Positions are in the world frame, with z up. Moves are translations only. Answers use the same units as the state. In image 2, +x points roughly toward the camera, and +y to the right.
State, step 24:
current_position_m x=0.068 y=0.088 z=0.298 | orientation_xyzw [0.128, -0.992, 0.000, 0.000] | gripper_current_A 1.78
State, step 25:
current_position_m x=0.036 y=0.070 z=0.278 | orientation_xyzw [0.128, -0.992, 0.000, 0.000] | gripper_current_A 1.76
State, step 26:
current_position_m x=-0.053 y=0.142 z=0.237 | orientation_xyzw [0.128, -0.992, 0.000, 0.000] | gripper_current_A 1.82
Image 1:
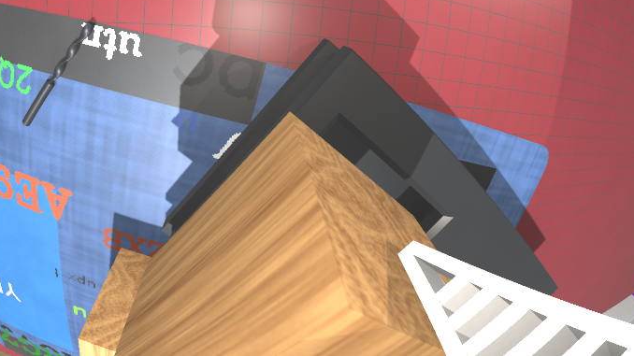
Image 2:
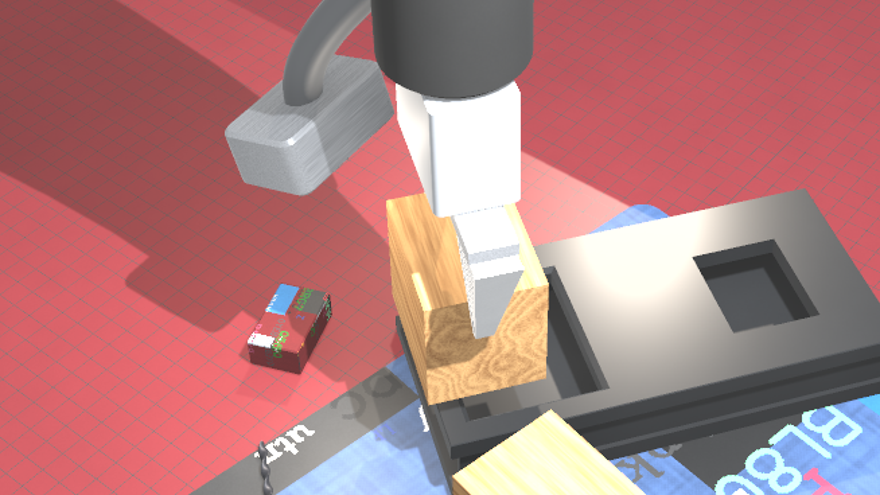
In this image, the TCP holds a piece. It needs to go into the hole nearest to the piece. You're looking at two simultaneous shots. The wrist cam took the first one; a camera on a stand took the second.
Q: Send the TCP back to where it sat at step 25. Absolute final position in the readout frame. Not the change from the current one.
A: x=0.036 y=0.070 z=0.278

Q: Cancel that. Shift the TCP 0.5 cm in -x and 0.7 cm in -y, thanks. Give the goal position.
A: x=-0.058 y=0.135 z=0.237

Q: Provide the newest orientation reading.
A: [0.128, -0.992, 0.000, 0.000]
